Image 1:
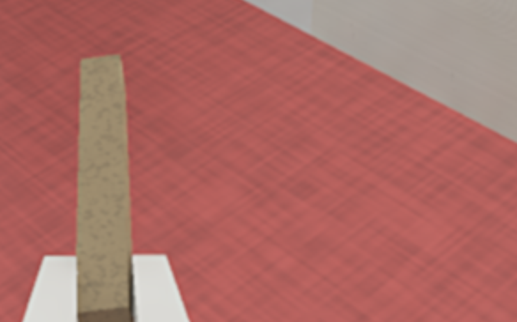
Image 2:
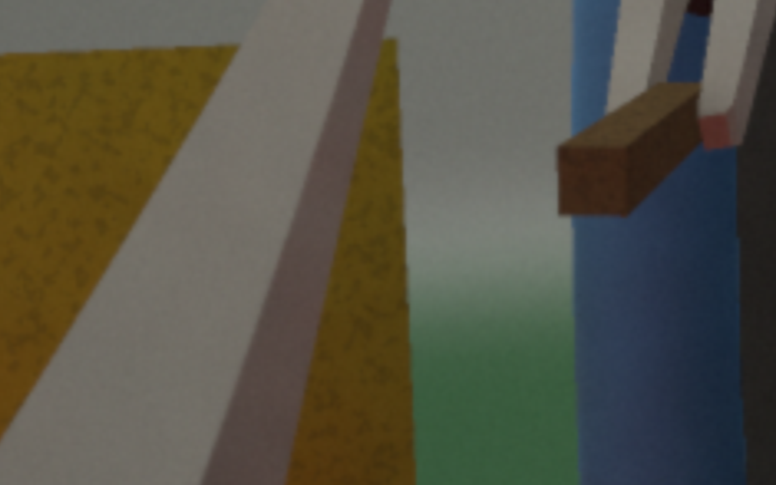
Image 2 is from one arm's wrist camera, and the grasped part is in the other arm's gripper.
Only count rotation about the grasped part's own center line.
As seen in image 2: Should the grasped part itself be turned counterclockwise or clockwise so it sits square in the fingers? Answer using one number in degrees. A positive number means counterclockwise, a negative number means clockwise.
+8.2
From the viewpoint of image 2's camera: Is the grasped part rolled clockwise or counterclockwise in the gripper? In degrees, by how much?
8.2° clockwise
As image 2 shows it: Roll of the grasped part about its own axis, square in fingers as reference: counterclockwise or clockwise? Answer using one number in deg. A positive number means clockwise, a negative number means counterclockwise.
+8.2
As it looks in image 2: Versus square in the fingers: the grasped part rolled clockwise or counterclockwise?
clockwise
